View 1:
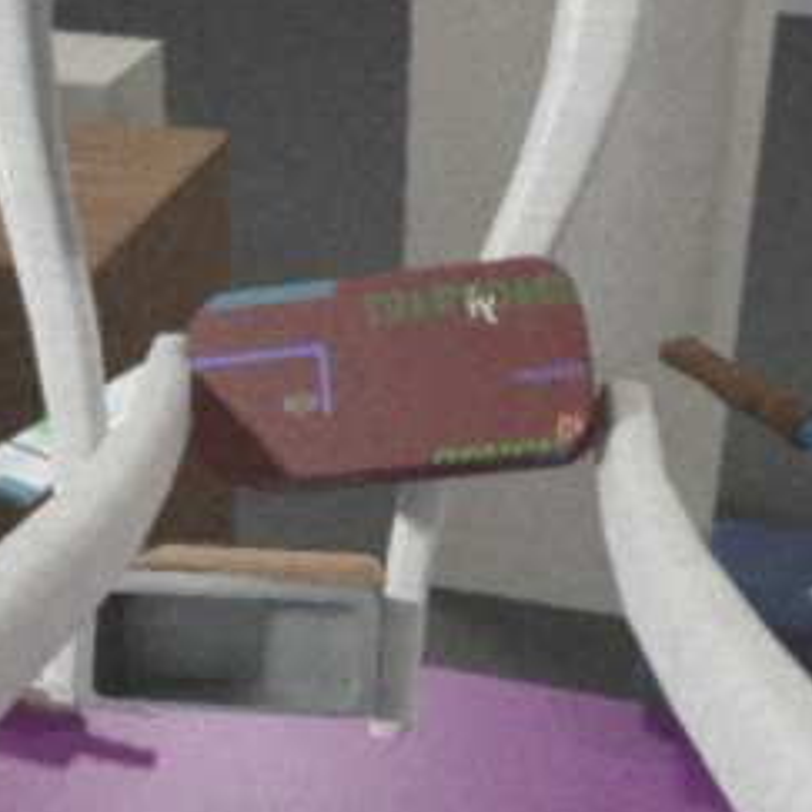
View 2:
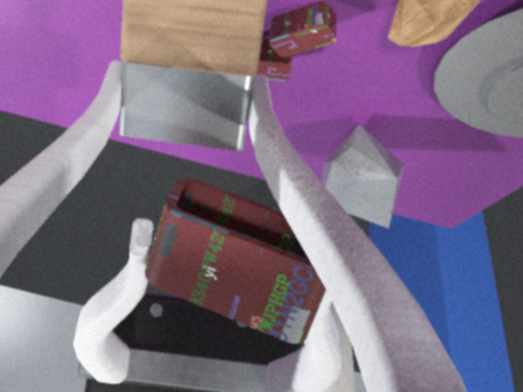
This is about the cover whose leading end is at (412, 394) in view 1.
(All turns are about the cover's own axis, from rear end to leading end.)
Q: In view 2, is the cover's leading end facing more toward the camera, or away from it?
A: Toward
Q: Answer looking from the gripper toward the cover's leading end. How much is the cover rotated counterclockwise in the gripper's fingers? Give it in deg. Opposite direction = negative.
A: 11.1
